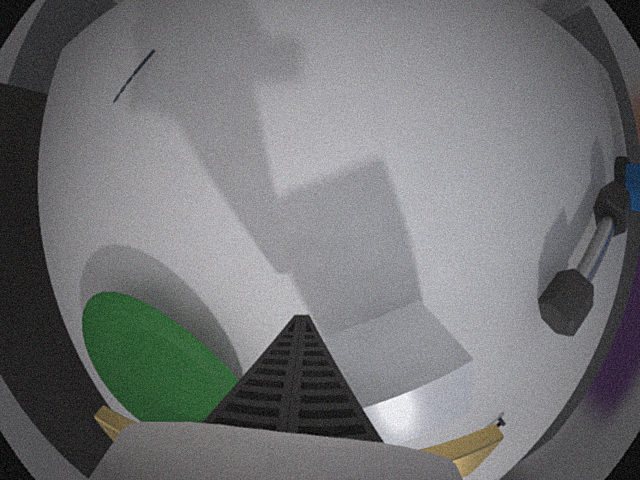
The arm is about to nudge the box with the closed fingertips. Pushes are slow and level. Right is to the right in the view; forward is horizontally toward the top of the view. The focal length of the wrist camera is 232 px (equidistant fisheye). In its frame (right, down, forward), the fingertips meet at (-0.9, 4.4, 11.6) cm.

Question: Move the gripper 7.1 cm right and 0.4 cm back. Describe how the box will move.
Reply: It slides, and turns clockwise by about 15° (seen from above).

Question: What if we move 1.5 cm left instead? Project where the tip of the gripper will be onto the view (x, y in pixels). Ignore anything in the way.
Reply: (273, 321)

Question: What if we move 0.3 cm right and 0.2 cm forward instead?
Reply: (307, 320)
